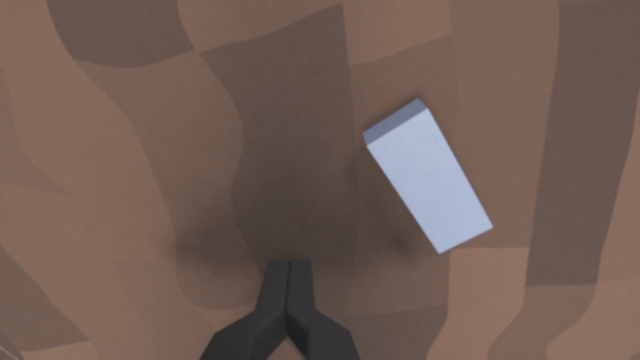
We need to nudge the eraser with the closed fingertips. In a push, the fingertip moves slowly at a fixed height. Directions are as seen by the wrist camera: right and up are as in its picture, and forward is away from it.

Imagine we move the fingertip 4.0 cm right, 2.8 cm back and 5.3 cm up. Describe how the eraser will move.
It slides, and turns clockwise by about 40° (seen from above).
